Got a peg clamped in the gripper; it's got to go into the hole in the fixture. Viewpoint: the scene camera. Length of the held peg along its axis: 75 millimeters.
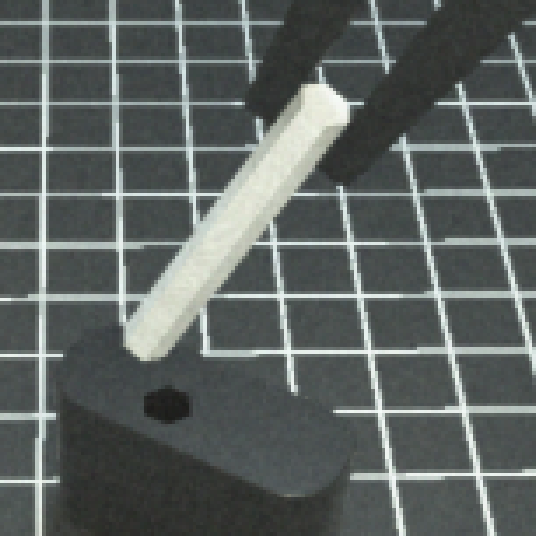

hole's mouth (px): [167, 405]
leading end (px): [144, 341]
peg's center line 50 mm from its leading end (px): [257, 194]
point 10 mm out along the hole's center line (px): [169, 373]
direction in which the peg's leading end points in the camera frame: [-0.43, 0.52, 0.74]
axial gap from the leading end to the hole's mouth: 28.7 mm
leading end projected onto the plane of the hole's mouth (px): [142, 434]
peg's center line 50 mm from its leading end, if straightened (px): [149, 148]
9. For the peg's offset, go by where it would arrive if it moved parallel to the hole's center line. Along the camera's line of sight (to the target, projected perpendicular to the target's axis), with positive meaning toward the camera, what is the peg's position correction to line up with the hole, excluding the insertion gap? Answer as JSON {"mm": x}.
{"mm": -9.1}
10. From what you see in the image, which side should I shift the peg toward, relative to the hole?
The right
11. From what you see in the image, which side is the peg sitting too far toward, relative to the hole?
The left
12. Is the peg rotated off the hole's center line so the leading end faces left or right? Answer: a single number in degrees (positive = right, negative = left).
-24
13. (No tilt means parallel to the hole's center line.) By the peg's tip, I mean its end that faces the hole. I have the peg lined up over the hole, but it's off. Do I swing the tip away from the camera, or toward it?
Toward the camera.
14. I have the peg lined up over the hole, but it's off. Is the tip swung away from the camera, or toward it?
Away from the camera.
